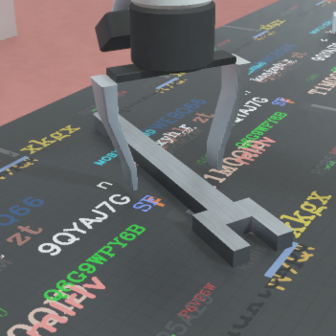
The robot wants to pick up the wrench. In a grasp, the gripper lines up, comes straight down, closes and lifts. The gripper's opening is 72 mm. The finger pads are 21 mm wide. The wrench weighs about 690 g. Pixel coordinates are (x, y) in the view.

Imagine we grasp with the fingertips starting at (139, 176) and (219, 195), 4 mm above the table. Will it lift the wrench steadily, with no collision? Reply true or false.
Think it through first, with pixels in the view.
Way in: a finger hits the wrench at (216, 189).
Answer: false
